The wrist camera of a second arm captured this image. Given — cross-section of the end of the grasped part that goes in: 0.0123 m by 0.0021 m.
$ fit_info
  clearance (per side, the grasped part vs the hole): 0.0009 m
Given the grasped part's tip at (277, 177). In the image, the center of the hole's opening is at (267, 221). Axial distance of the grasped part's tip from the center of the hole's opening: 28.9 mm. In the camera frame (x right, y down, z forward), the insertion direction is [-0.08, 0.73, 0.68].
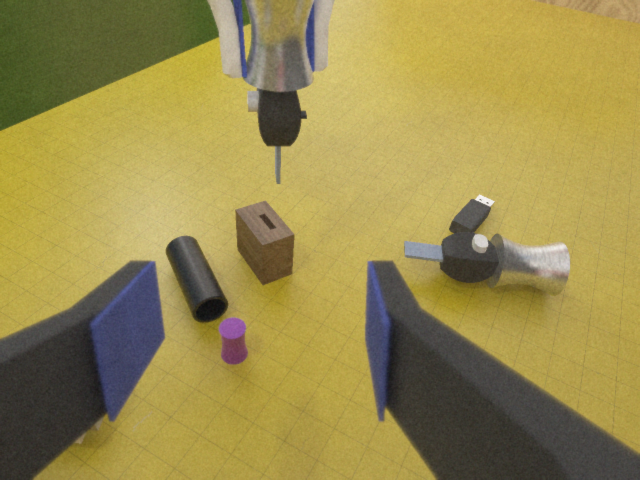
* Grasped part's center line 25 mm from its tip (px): (277, 133)
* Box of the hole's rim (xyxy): [258, 213, 276, 230]
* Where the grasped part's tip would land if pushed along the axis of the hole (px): (276, 220)
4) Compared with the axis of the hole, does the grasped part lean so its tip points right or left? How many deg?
1 deg right
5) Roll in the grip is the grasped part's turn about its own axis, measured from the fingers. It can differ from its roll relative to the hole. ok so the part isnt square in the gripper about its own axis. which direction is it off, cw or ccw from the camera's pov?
cw
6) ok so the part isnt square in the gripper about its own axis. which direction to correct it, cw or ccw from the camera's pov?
ccw
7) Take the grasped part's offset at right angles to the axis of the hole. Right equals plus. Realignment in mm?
-5.0 mm
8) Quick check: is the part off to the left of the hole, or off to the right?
It's off to the right.
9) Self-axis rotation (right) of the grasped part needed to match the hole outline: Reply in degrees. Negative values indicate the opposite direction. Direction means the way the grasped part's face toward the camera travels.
+24
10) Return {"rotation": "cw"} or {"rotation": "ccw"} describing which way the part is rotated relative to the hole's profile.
{"rotation": "cw"}
